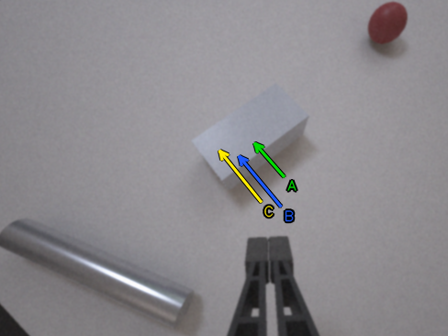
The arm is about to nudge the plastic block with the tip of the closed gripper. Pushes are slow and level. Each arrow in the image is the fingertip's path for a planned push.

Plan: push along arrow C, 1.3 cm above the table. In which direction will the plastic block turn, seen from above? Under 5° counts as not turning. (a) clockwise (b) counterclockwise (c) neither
a
